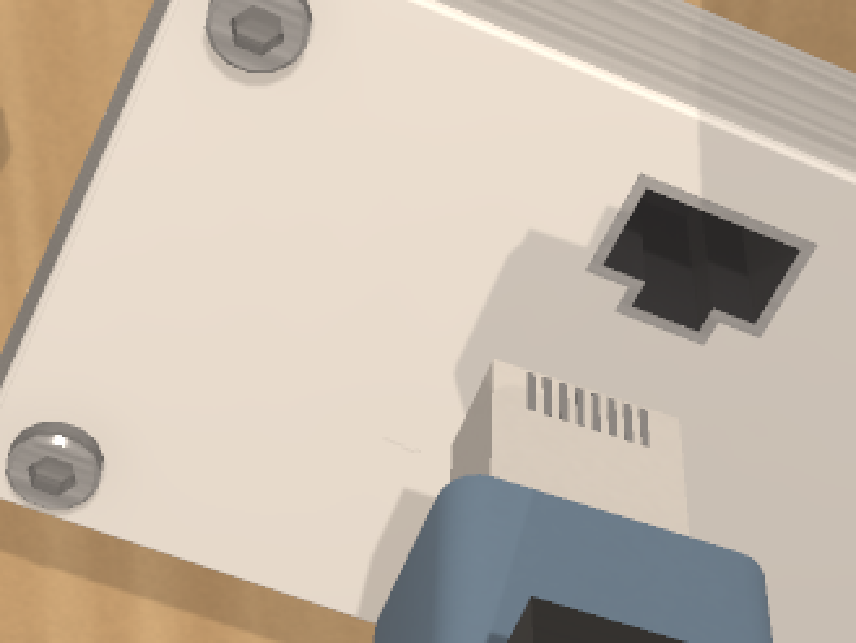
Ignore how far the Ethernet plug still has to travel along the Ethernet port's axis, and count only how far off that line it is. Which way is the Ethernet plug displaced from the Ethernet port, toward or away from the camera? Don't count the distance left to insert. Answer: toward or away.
toward
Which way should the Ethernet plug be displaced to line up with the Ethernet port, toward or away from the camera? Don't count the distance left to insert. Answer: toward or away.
away
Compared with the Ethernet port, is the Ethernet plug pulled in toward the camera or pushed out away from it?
Pulled in
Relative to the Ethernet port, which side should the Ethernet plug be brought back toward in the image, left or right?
Right
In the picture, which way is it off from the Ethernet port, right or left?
left
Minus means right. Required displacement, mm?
-9.3 mm
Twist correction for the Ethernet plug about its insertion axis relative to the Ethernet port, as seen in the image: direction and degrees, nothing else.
clockwise 3°
